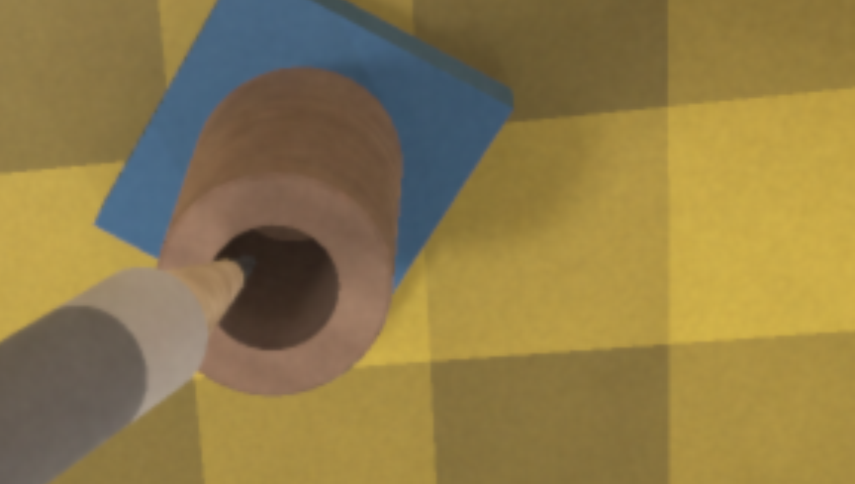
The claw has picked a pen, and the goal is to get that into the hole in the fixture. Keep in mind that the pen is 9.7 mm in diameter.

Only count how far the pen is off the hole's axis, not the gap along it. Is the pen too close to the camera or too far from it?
Too close
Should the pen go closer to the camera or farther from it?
Farther
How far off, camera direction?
2.0 mm too close to the camera.
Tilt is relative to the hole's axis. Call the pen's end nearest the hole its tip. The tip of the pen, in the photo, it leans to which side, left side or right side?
right
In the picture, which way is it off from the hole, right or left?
left
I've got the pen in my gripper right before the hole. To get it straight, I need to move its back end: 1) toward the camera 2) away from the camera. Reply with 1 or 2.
2
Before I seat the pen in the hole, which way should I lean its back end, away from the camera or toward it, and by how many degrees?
Away from the camera, by 2 degrees.
